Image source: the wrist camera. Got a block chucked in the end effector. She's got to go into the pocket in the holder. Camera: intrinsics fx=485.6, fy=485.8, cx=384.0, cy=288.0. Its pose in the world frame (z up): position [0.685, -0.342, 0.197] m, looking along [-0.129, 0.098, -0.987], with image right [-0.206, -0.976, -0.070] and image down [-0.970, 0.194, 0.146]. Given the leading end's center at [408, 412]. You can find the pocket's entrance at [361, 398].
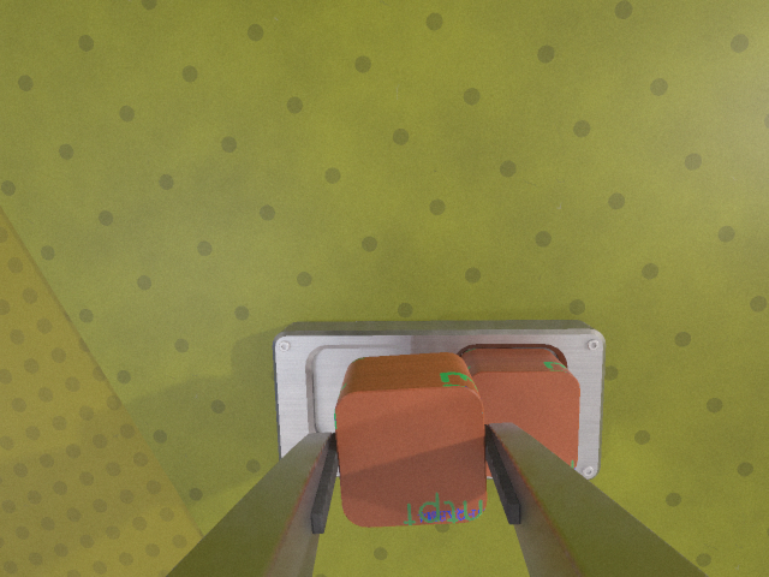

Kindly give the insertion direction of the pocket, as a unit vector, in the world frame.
[0.00, 0.00, -1.00]

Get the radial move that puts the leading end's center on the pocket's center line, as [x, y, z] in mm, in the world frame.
[-6.0, 20.7, 0.0]

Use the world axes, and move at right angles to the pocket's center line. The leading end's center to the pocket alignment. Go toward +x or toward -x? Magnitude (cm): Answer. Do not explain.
0.6 cm -x

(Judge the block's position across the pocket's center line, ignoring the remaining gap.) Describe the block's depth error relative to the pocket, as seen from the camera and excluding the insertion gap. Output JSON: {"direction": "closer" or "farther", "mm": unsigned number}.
{"direction": "closer", "mm": 13}

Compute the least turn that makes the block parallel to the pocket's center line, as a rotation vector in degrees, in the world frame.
[-2, 2, 0]

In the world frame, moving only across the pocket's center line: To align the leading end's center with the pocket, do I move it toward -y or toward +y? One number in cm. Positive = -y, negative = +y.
-2.1

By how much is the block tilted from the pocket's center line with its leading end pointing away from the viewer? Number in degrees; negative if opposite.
-1

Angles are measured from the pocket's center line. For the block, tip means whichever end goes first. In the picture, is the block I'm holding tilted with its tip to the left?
Yes
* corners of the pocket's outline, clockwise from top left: [309, 349], [410, 349], [412, 446], [313, 445]
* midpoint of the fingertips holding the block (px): [410, 435]
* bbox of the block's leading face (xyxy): [343, 350, 471, 470]
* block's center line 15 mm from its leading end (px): [409, 434]
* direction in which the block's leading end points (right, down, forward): [0.02, -0.17, 0.99]
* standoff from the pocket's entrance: 3.6 cm
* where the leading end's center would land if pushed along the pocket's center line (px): [410, 374]
